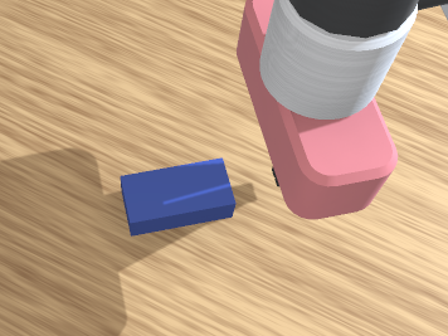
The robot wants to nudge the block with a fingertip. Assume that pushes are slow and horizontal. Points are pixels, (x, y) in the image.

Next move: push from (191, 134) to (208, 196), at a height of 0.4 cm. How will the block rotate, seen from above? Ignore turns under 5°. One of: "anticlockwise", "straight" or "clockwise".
clockwise
